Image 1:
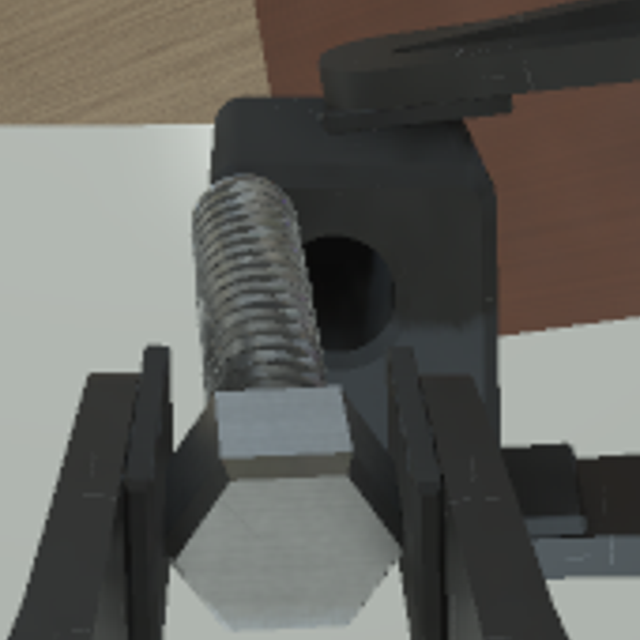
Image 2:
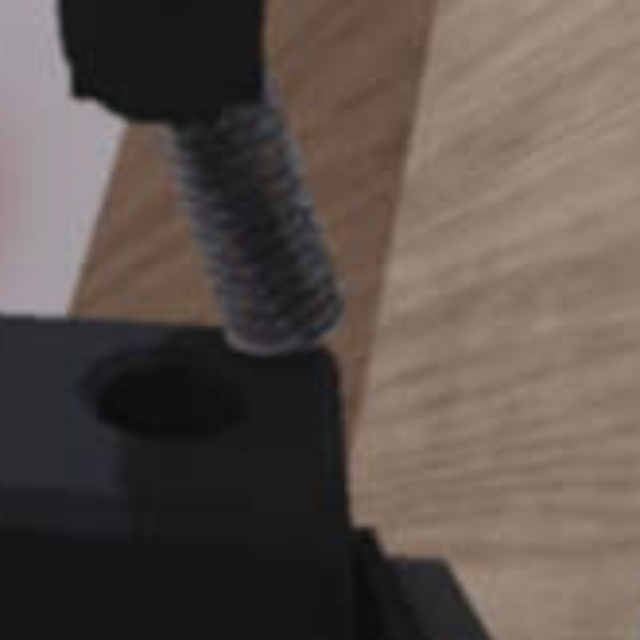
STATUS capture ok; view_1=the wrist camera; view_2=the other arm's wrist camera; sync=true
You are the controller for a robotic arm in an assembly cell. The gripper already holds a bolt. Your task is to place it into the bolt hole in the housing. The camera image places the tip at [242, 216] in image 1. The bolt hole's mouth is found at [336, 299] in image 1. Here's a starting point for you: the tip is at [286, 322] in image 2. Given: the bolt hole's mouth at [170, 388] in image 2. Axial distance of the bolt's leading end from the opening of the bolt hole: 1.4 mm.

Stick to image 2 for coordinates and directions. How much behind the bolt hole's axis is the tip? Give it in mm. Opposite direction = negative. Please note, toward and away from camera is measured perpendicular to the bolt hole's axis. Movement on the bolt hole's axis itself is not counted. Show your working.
Image 2: tip at [286, 322], bolt hole at [170, 388]
Image 1: tip at [242, 216], bolt hole at [336, 299]
Let g be the gap along the axis, d the offset away from image 2's camera, and s the offset to the right in image 2
s ≈ 8.9 mm
In image 2 it looks 5.1 mm out along the axis: 0.87 g + 0.48 d - 0.02 s = 5.1
In image 1 it looks -7.7 mm across the axis (right is positive): -1.0 d + 0.06 s = -7.7
Solving: g = 1.5 mm, d = 8.2 mm
Final answer: +8.2

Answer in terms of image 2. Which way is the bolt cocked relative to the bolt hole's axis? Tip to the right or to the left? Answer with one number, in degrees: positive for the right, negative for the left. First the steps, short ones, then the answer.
Tip at [286, 322]
10 mm back along its center line: [249, 209]
If it were straight, that would be at [284, 200]
The difference has a component of 36.1 px to the left
At about 13.12 px/mm, that's 36.1 / 13.12 = 2.8 mm
Its back end leans asin(2.8 / 10) = 16° that way, so its tip points to the right
Final answer: +16

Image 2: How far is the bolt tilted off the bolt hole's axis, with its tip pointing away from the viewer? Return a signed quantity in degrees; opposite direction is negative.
+5
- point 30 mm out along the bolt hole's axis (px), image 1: [359, 483]
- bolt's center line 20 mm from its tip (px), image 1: [264, 376]
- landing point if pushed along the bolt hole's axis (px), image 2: [287, 339]
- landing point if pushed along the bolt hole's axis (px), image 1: [242, 210]

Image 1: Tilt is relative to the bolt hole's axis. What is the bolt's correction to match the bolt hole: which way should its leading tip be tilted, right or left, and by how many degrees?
Right, 5 degrees

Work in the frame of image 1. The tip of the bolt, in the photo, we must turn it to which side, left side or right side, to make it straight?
right
